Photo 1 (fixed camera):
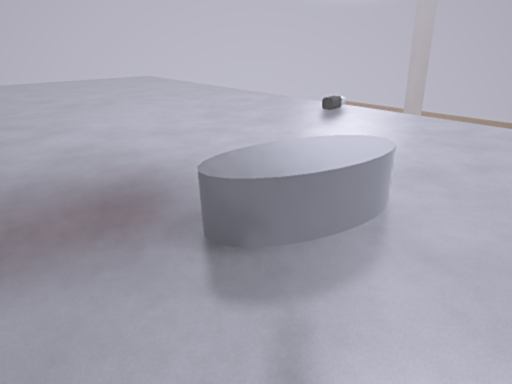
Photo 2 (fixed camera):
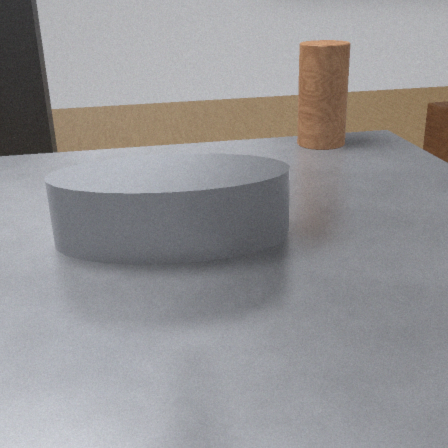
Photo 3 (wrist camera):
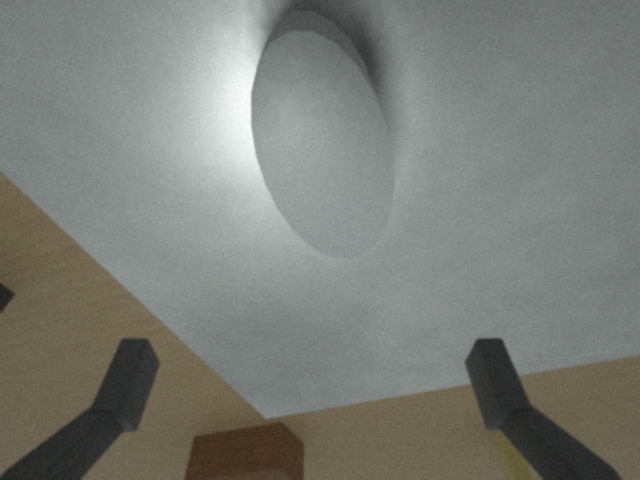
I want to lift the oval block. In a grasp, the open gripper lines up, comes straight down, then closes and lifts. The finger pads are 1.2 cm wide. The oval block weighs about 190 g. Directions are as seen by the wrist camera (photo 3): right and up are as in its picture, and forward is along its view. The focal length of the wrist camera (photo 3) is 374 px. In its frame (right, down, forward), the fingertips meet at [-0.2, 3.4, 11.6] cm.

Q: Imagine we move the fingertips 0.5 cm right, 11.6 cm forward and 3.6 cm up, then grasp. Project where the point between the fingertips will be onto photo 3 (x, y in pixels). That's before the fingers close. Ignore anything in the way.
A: [324, 237]

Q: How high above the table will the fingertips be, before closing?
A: 1.5 cm

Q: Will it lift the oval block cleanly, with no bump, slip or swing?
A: No

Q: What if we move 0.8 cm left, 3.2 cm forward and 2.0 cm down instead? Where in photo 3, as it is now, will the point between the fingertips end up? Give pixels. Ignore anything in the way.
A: [293, 376]

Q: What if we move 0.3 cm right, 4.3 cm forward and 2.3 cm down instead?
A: [322, 374]

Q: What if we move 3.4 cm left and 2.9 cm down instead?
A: [202, 443]

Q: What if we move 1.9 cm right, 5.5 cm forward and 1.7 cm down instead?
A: [357, 351]
